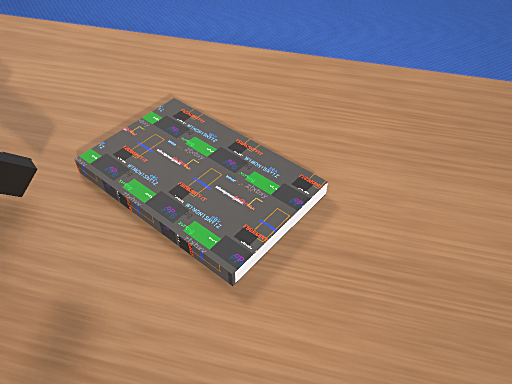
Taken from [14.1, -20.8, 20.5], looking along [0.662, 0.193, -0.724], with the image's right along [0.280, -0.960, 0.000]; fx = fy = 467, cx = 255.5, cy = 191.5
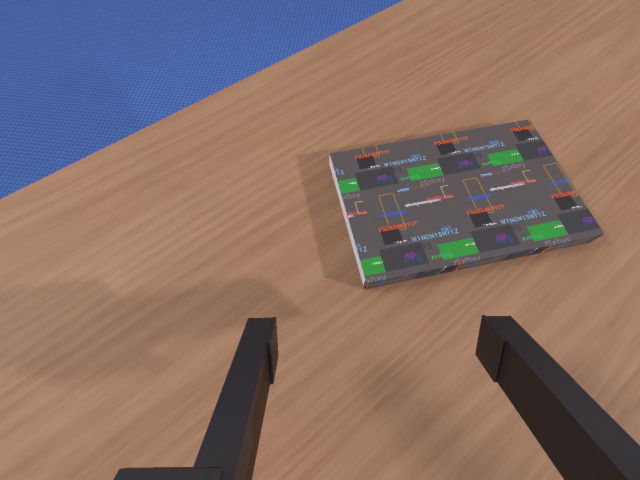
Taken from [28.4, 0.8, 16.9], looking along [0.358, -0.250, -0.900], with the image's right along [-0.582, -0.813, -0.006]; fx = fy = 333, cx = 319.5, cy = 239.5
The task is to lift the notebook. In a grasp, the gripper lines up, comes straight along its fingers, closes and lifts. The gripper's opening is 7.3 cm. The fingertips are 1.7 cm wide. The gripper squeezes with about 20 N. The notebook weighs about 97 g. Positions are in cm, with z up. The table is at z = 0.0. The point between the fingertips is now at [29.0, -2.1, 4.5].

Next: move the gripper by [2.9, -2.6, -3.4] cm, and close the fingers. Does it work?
No.
